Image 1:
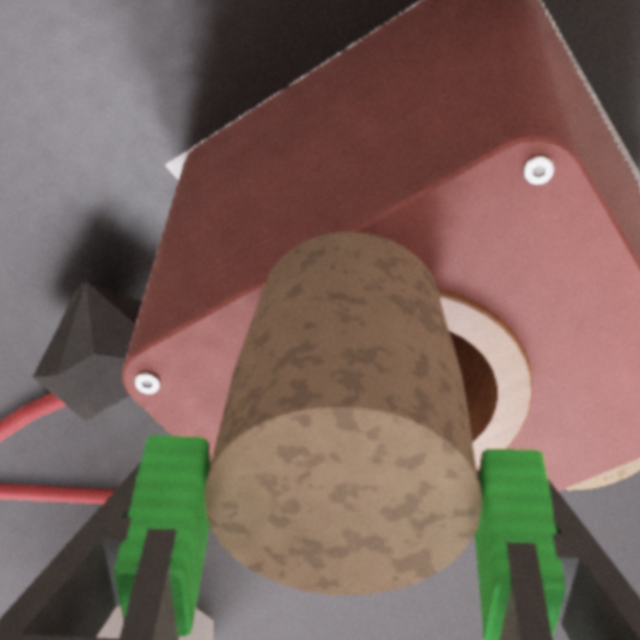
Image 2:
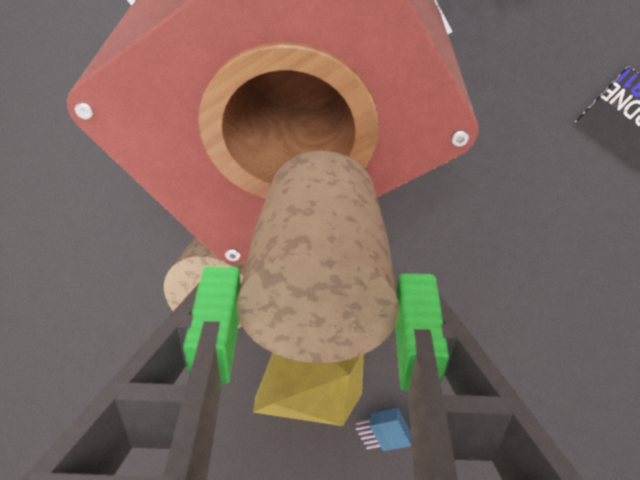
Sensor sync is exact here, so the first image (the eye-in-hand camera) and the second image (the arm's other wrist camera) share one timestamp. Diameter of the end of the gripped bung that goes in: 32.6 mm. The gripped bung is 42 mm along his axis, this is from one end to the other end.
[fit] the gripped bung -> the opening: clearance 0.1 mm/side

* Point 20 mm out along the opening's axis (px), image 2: (282, 180)
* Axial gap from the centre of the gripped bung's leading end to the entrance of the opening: 0.2 mm
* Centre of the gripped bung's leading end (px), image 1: (350, 308)
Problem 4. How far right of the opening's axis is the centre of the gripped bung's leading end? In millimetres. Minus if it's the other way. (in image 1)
-8.0
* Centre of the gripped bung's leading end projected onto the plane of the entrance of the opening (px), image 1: (350, 307)
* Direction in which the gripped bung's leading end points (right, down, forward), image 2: [0.02, -0.66, 0.75]
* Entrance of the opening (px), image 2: (288, 132)
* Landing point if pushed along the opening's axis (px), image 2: (322, 194)
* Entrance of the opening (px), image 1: (399, 399)
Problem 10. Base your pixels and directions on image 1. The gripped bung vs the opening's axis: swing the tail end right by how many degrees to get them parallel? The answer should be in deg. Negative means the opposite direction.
0
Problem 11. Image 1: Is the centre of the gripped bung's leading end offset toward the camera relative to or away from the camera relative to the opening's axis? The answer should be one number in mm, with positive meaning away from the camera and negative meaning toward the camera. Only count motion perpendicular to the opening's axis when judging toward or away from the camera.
-18.9
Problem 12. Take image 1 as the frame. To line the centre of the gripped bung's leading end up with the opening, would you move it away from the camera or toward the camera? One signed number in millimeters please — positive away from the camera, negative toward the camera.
18.9
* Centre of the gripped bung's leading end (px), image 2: (322, 195)
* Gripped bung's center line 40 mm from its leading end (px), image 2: (317, 306)
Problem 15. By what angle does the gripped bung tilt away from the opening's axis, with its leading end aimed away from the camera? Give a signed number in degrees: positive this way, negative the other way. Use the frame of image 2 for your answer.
0
